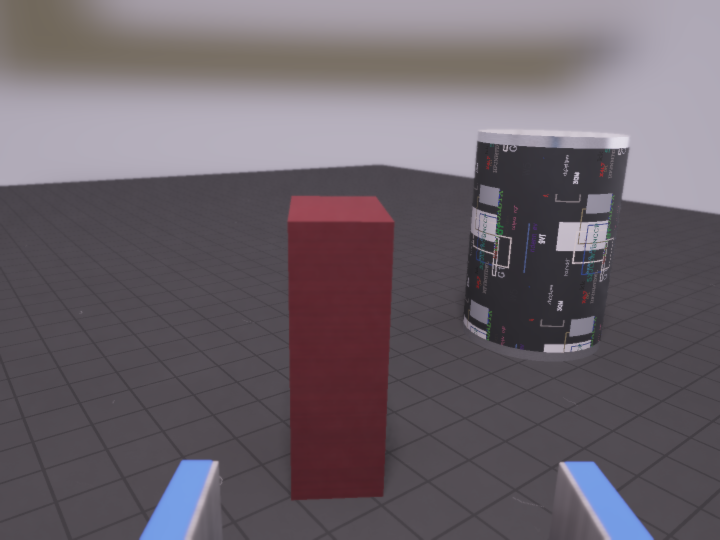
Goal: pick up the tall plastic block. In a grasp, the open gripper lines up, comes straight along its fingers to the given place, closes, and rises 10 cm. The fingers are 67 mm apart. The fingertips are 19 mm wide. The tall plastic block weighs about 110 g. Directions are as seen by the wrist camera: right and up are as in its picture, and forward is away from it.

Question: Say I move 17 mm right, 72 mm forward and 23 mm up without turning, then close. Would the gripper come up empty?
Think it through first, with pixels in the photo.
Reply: Open fingertips: (326, 342) and (529, 344)
Their height above the table: 47 mm
Way in: a finger hits the tall plastic block at (300, 336).
Answer: Yes.

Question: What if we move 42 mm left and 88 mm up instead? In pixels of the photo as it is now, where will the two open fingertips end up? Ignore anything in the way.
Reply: (11, 59) and (347, 67)

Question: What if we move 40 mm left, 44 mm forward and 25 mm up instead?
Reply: (116, 347) and (358, 350)
